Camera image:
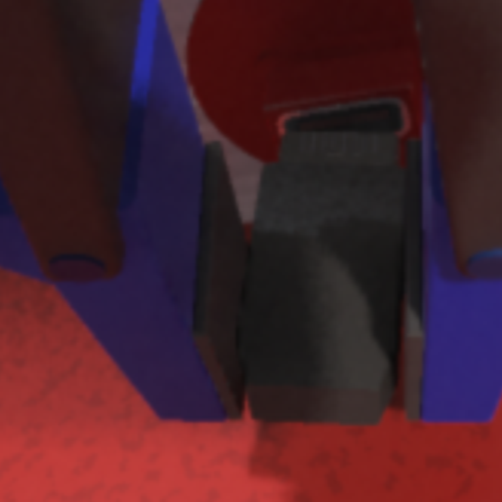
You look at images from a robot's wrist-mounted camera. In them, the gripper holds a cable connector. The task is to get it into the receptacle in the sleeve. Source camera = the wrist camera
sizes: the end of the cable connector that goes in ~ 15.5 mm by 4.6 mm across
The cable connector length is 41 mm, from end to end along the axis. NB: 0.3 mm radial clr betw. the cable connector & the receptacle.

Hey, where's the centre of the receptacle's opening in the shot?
(343, 124)

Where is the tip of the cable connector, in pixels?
(341, 142)

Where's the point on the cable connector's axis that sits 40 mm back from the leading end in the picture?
(313, 401)

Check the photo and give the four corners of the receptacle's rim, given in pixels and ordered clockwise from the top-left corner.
(280, 118), (398, 100), (406, 130), (290, 147)

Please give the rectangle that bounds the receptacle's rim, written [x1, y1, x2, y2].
[280, 100, 406, 147]

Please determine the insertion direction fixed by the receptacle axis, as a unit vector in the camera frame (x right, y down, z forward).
[0.02, -0.78, 0.62]

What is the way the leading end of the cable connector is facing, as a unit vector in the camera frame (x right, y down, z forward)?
[0.05, -0.85, 0.53]

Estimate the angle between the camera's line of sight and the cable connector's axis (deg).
46.1°

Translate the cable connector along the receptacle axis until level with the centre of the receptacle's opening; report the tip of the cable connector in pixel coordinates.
(343, 122)

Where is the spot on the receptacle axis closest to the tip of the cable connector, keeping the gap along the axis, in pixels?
(341, 144)

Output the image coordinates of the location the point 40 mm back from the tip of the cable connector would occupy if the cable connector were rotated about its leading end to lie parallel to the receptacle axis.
(321, 376)

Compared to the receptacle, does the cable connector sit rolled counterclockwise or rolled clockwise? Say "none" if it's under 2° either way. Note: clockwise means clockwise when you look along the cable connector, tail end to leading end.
clockwise

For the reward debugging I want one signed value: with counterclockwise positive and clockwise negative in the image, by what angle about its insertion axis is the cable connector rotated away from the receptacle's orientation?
-11.3°

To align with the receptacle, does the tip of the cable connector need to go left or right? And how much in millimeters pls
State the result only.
right, 0.1 mm

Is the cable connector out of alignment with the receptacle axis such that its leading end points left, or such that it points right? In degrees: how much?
right, 1.0°

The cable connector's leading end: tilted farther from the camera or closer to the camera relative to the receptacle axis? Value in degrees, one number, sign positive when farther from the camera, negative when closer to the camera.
-6.9
